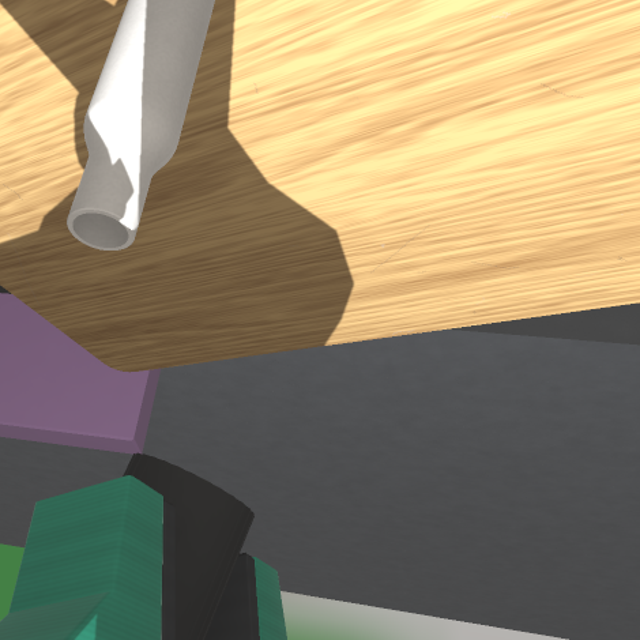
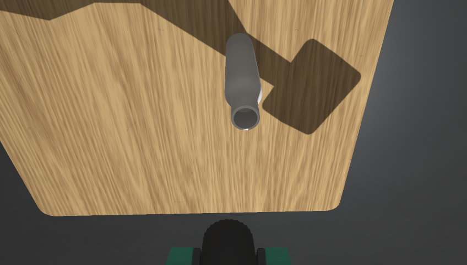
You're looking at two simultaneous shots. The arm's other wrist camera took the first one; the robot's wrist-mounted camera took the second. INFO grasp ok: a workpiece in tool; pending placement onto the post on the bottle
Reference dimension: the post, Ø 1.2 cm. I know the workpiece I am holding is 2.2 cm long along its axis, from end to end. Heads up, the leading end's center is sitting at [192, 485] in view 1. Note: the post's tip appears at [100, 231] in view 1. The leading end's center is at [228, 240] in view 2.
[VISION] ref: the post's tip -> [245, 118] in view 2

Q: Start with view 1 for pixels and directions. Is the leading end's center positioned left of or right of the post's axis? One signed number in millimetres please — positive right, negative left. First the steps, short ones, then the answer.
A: Leading end at [192, 485], post at [100, 231]
Gap along the axis ≈ 41.7 mm
Pushed straight on, it lands at [238, 228]
Its miss has a component of 133.0 px right
Scale that way ≈ 6.02 px/mm
Offset = 133.0 / 6.02 = 22.1 mm
=> 22.1
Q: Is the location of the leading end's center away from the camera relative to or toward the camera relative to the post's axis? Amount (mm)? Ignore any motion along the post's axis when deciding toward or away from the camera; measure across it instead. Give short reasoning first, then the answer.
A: View 1: leading end at [192, 485], post at [100, 231]
View 2: leading end at [228, 240], post at [245, 118]
Let g be the gap along the axis, d the offset away from view 1's camera, and s the offset to the right in view 1
s ≈ 22.1 mm
In view 1 it looks 27.6 mm out along the axis: 0.83 g + 0.55 d - 0.06 s = 27.6
In view 2 it looks 40.9 mm out along the axis: 0.52 g - 0.63 d + 0.57 s = 40.9
Solving: g = 41.8 mm, d = -10.4 mm
=> Toward, 10.4 mm
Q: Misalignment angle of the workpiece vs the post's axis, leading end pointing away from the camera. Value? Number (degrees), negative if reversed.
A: -11
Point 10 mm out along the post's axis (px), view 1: [85, 279]
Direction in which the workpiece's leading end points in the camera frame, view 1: [0.43, -0.80, 0.42]
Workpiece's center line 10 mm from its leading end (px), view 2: [228, 261]
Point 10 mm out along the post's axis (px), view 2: [246, 132]
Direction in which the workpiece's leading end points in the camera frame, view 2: [-0.03, -0.29, 0.96]
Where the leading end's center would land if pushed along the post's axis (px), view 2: [228, 162]
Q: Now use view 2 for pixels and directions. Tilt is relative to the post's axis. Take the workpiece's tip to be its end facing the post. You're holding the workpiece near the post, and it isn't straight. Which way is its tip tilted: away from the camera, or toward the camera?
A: away
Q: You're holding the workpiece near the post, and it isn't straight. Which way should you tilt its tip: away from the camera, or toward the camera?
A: toward
